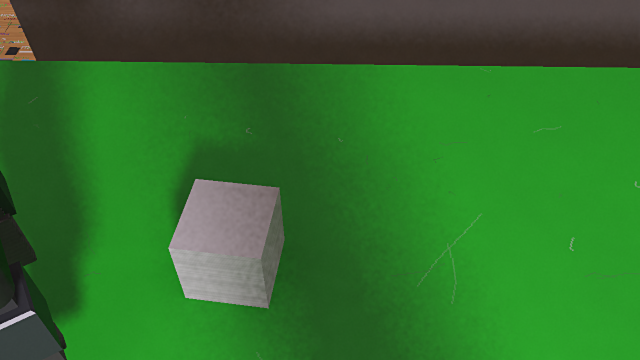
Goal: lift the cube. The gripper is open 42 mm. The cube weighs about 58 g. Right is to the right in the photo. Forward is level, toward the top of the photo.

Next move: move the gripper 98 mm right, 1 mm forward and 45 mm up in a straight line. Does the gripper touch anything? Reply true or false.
false
